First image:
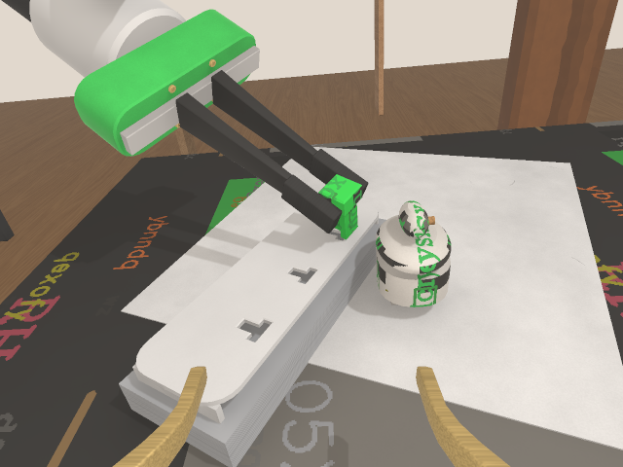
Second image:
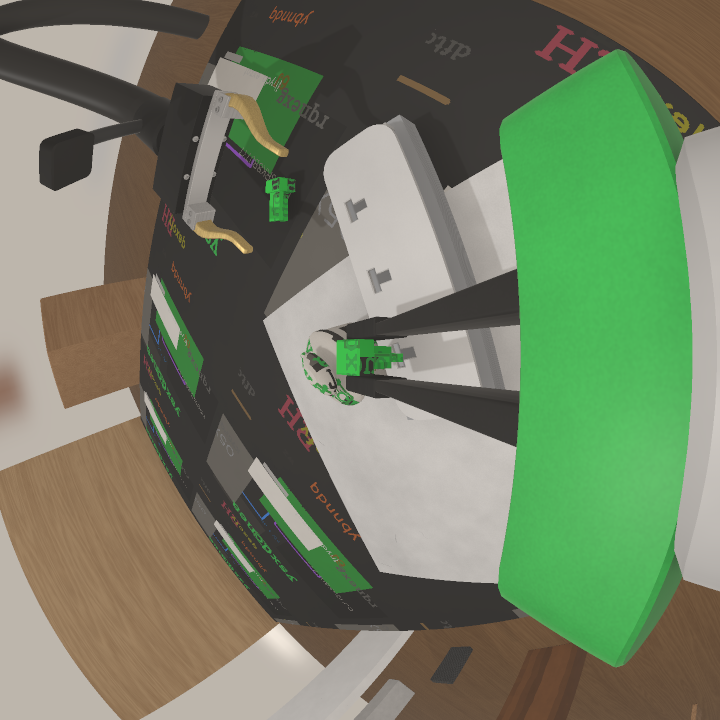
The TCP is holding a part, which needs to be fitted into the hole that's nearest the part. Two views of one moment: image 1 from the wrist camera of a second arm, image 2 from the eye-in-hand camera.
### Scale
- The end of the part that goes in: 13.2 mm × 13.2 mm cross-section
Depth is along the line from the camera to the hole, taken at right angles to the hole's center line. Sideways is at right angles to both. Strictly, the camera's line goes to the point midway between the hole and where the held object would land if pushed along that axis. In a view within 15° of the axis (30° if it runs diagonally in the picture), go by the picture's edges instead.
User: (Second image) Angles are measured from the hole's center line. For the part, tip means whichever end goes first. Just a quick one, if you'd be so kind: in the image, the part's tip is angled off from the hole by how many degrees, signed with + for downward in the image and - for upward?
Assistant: +17°
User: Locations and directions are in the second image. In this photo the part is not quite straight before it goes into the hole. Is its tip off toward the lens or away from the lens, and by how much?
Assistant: Toward the lens, 4°
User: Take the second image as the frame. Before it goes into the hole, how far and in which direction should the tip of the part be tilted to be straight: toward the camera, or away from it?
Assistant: 4° away from the camera
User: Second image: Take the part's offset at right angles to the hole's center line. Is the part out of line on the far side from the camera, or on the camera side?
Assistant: On the far side from the camera, 5 mm.
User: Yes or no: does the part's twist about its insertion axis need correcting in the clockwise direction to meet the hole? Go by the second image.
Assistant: No
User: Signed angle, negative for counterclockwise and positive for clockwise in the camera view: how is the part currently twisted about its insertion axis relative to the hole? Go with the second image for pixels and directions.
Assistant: 11°
